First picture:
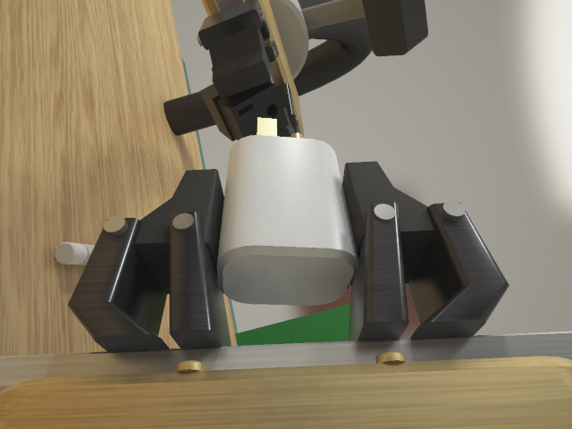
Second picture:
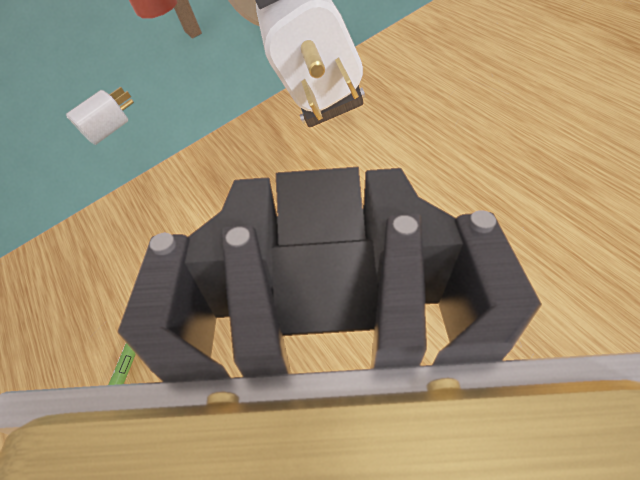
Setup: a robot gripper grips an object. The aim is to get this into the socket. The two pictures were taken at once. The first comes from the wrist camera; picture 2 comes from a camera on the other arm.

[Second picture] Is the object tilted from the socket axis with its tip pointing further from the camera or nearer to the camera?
Nearer
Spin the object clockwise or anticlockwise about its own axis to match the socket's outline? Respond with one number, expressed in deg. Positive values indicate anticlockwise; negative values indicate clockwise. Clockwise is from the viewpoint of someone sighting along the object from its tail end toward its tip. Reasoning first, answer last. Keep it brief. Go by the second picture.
Across its tip, its midline runs from (305, 100) to (348, 74)
Matched to the socket, that would run from (303, 92) to (350, 83)
So it's rolled about 23° clockwise
Final answer: 23
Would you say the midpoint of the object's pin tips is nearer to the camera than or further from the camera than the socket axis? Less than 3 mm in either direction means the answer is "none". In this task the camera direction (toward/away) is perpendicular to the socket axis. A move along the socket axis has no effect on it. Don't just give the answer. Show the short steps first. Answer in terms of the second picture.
The second picture: tip at (326, 87), socket at (318, 184)
The first picture: tip at (279, 136), socket at (261, 117)
Let g be the gap along the axis, d the offset away from the second picture's camera, and s the offset to the right in the second picture
s ≈ 4.3 mm
In the second picture it looks 27.9 mm out along the axis: 0.95 g - 0.32 d + 0.01 s = 27.9
In the first picture it looks 2.6 mm across the axis (down is positive): 0.79 d - 0.61 s = 2.6
Solving: g = 31.6 mm, d = 6.6 mm
Final answer: Further
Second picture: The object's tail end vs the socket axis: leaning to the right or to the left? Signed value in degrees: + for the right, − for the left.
-8
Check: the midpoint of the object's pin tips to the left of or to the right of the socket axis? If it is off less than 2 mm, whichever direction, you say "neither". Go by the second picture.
Right
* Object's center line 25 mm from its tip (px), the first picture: (282, 186)
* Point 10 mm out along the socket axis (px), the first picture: (271, 123)
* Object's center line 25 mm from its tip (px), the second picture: (312, 52)
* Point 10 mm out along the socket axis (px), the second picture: (315, 148)
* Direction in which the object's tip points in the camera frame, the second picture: [0.17, 0.74, -0.65]
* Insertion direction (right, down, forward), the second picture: [0.06, 0.98, -0.17]
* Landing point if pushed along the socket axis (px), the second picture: (334, 191)
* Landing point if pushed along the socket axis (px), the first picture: (244, 115)
